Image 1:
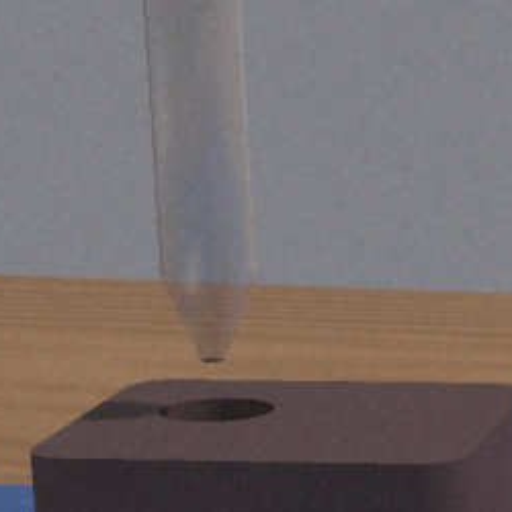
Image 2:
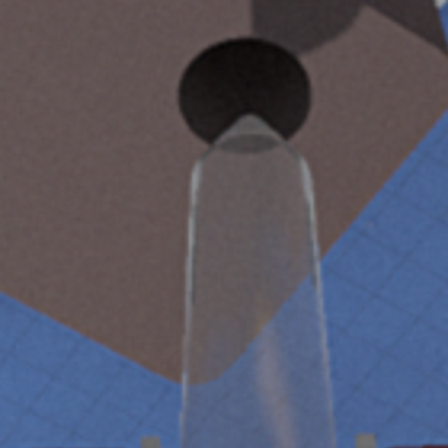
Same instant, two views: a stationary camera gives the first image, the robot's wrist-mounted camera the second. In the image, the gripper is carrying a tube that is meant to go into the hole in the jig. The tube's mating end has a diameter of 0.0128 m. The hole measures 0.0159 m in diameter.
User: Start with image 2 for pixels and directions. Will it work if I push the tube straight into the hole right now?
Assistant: Yes. It's lined up and straight, so guide it straight in.
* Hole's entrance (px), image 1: (217, 409)
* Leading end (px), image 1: (212, 360)
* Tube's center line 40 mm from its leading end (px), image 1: (195, 67)
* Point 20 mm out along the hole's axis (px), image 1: (209, 266)
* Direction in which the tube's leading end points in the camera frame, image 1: [0.01, 0.97, 0.26]
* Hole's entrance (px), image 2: (244, 96)
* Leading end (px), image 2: (249, 127)
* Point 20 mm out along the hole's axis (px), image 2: (246, 195)
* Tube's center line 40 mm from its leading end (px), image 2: (256, 371)
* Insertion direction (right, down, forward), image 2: [0.02, -0.39, 0.92]
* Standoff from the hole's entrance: 6.9 mm
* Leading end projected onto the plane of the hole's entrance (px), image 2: (249, 96)
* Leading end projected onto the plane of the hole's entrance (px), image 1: (215, 409)
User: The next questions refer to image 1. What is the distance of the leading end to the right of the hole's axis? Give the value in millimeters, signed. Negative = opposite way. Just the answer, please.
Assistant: -0.2
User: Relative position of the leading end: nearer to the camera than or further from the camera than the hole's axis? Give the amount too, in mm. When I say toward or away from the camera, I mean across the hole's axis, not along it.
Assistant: Further, 0.4 mm
